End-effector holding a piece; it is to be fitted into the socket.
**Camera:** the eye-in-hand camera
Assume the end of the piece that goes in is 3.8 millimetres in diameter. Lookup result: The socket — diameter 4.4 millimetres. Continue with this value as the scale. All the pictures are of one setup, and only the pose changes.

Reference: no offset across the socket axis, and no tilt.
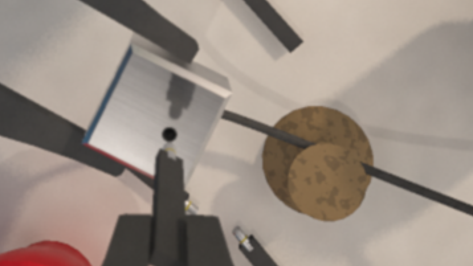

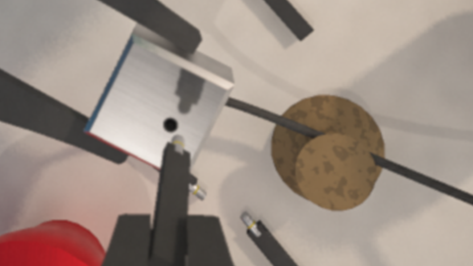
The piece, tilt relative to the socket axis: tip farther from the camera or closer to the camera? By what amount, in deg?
1.2° closer
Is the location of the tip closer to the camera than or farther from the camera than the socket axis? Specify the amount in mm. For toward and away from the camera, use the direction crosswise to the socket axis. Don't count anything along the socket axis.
0.3 mm farther
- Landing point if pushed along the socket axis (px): (179,127)
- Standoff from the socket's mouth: 8.4 mm
